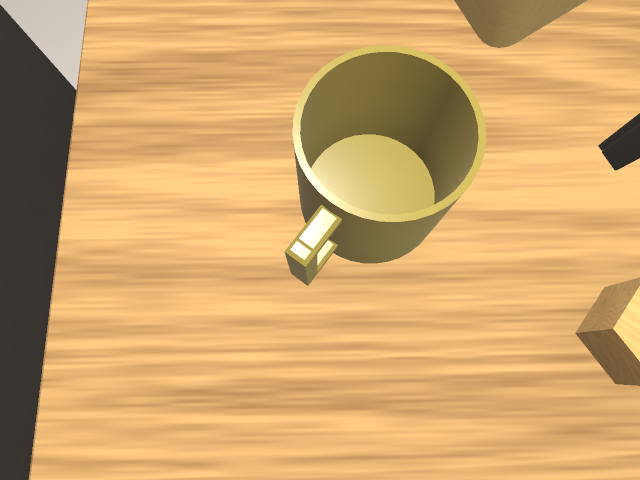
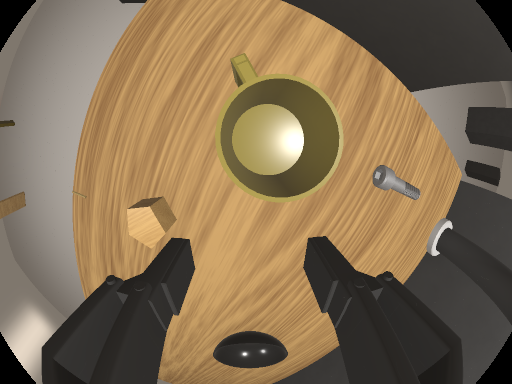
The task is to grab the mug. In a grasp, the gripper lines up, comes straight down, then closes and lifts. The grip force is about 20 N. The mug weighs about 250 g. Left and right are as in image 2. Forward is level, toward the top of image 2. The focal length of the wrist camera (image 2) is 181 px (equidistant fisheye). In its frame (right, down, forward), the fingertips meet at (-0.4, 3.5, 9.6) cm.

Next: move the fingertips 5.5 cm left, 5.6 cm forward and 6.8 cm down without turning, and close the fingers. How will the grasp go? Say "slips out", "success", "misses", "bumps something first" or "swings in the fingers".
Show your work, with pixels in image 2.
Open fingertips: (151, 151) and (219, 147)
Their height above the table: 5.5 cm
Way in: a finger hits the mug at (215, 133).
Answer: bumps something first
